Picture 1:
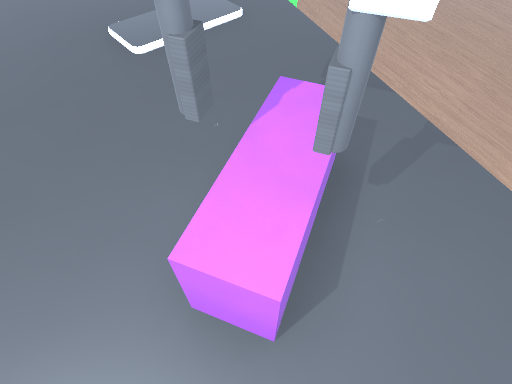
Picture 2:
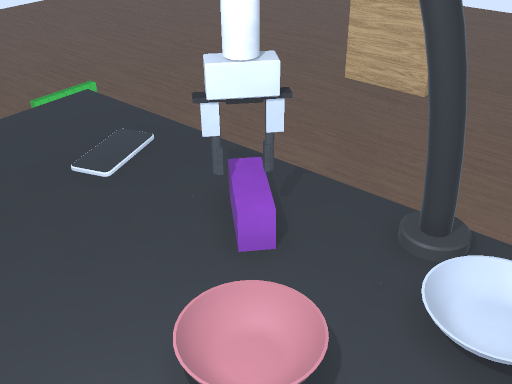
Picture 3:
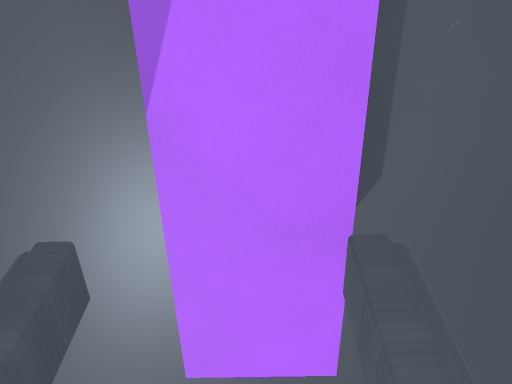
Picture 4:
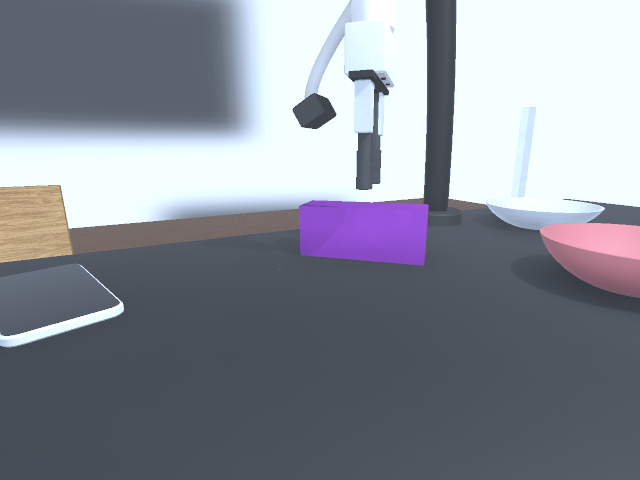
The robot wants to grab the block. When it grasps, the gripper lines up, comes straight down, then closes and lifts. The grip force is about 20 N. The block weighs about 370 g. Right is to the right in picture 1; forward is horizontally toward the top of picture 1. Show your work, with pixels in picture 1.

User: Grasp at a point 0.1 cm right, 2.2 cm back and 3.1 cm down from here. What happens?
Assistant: Open fingertips: (212, 190) and (314, 221)
Their height above the table: 5.2 cm
Way in: clear.
The fingers overlap it by 0.8 cm from their tips.
Width at the pads: 4.8 cm
Once gripped, the pads press on it head-on.
Weight: about 370 g
Center of mass: (277, 192), 2.7 cm horizontally from the middle of where it's gripped
The pads can hold that.
Answer: It's held firmly, and lifts cleanly.
